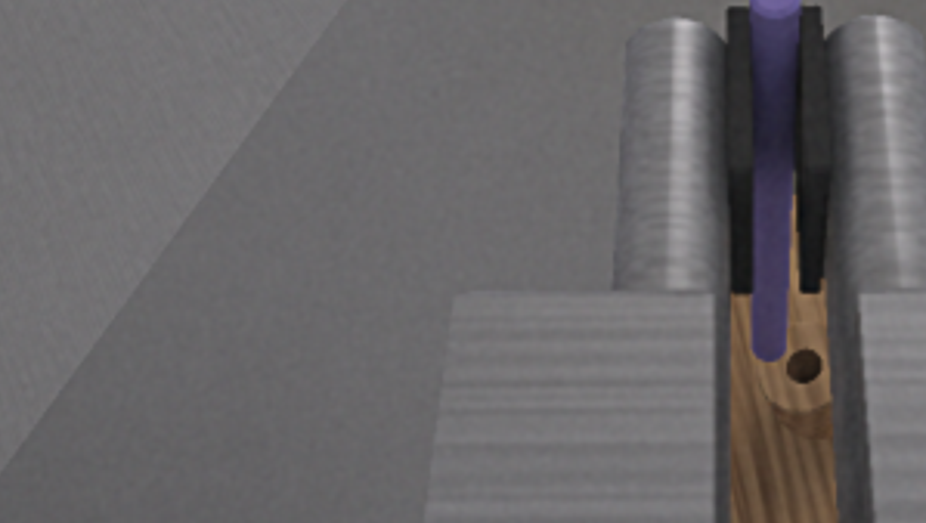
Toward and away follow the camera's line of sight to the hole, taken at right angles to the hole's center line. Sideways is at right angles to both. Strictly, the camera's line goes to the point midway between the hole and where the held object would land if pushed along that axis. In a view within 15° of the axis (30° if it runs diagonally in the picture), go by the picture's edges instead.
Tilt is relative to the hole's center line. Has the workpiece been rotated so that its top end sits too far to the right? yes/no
yes
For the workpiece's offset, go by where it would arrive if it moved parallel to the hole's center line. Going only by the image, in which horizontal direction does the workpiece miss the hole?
Leftward
